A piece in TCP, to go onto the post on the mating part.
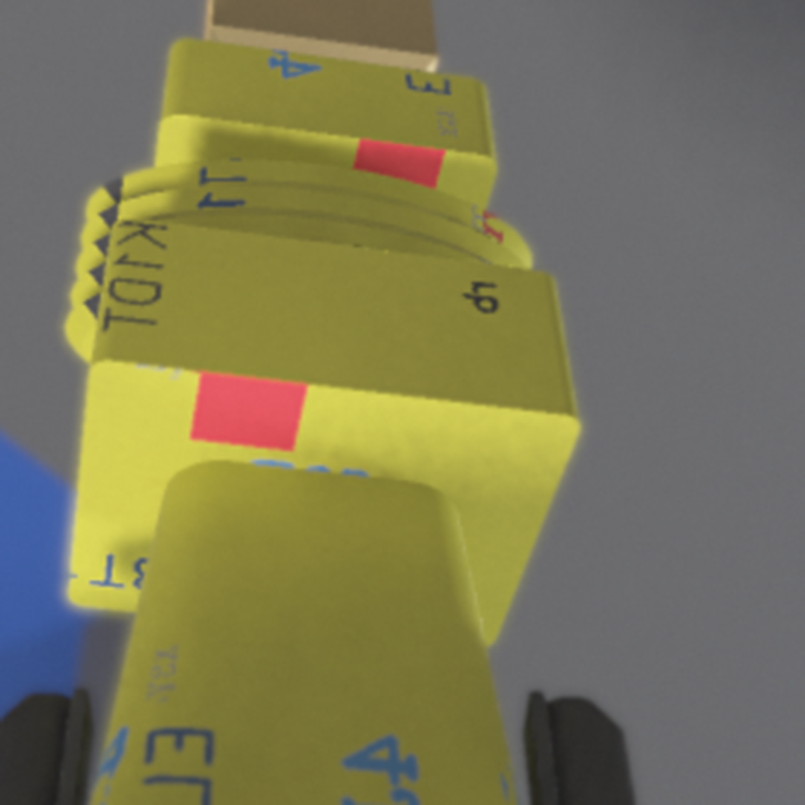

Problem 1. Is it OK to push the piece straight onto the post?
Yes. It's lined up and straight, so guide it straight on.
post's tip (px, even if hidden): (311, 122)
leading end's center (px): (311, 157)
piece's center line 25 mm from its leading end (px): (310, 368)
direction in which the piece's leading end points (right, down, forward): [0.01, -0.66, 0.75]
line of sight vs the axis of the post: 35°
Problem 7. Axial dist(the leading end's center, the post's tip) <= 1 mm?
no
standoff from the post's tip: 5.0 mm
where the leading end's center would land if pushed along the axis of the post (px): (312, 122)
